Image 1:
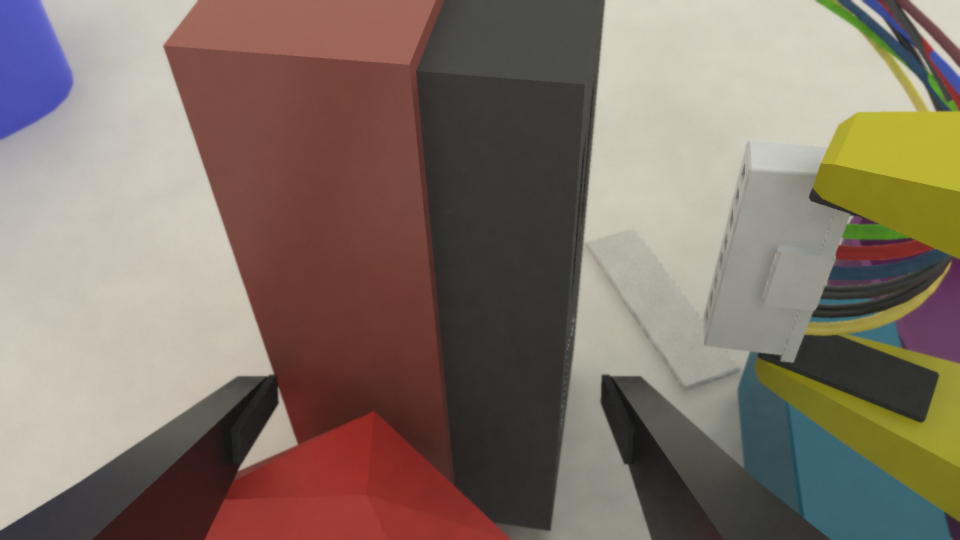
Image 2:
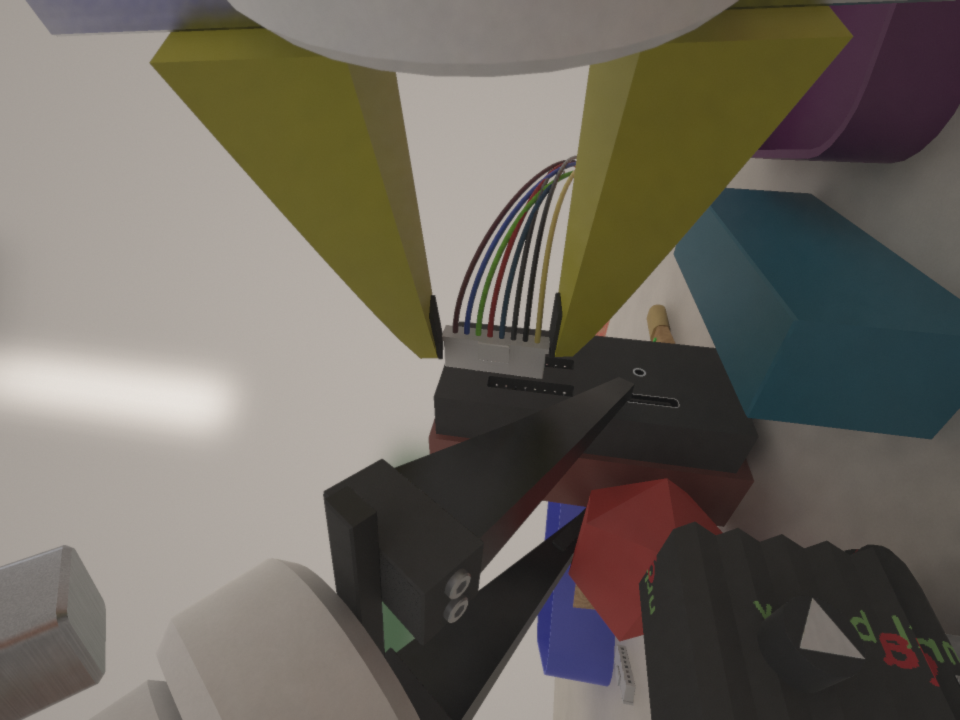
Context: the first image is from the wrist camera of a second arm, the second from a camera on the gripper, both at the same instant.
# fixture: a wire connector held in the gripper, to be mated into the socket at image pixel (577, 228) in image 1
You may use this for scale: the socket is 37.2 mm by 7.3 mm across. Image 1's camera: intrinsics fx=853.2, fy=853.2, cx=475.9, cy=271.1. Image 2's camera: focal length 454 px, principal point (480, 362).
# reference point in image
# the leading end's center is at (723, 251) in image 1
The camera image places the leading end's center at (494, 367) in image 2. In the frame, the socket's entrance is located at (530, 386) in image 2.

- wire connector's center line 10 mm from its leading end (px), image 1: (793, 258)
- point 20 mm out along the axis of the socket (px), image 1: (692, 240)
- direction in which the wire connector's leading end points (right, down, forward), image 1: [-0.98, -0.11, 0.14]
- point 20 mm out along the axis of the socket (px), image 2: (534, 349)
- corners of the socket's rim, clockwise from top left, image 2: (489, 375), (574, 385), (574, 397), (486, 386)
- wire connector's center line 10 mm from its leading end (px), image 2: (495, 346)
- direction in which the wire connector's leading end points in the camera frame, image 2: [-0.02, 0.77, 0.64]
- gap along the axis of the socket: 22 mm
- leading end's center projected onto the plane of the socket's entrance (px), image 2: (492, 409)
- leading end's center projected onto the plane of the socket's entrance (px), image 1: (572, 235)

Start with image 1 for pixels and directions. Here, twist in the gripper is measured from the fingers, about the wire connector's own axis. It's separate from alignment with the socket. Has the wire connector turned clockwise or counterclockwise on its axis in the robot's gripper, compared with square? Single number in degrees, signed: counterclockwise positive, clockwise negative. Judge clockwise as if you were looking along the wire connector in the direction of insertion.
-9

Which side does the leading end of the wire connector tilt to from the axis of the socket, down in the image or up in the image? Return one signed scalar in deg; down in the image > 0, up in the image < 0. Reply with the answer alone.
0

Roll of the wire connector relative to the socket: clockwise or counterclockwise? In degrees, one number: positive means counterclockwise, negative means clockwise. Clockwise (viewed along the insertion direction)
-1

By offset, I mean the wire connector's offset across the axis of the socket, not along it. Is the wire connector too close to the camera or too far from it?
Too close

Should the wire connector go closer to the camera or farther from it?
Farther
